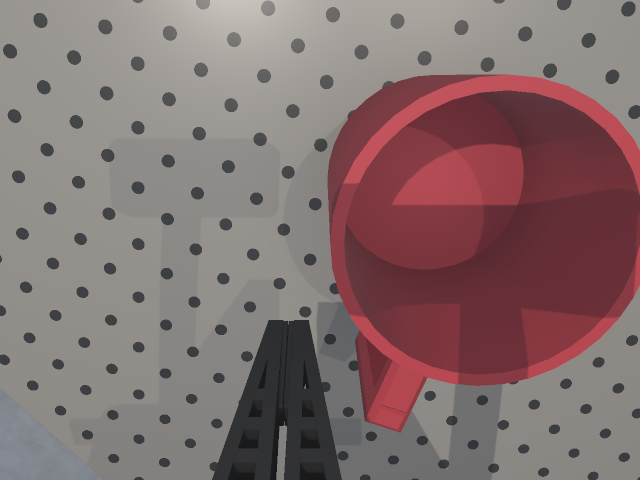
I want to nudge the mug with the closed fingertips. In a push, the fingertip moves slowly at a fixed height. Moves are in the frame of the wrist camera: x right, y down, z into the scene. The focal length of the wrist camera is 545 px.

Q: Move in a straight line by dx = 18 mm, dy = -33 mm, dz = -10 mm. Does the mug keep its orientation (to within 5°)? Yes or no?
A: No
